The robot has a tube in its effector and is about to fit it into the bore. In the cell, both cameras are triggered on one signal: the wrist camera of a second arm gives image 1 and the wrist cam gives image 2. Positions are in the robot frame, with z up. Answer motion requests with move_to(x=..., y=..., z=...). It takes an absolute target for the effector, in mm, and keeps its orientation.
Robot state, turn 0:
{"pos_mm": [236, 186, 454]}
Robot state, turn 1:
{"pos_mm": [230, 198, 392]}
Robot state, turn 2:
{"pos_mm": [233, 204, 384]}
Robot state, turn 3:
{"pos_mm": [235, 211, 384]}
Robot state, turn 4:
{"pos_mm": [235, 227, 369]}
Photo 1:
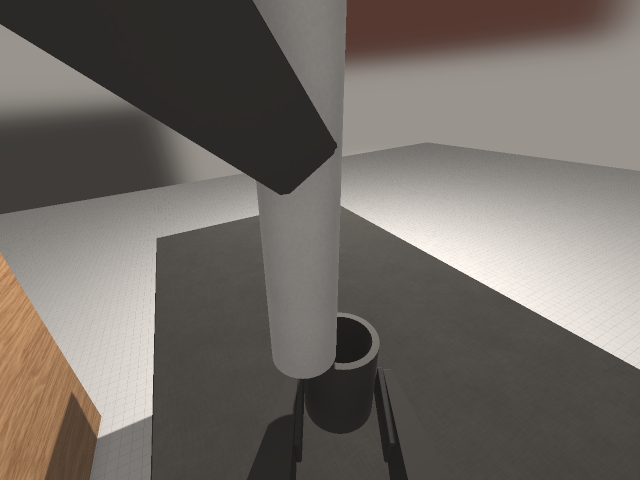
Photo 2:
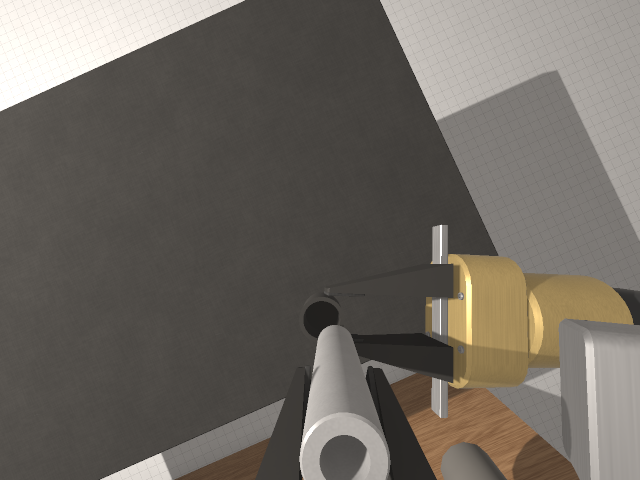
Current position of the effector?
[235, 227, 369]
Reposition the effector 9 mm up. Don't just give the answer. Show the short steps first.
Now at [235, 227, 369]
Move by [0, 0, 9]
x: 235 + 0 = 235
y: 227 + 0 = 227
z: 369 + 9 = 378
So: move_to(x=235, y=227, z=378)
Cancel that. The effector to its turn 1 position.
move_to(x=230, y=198, z=392)
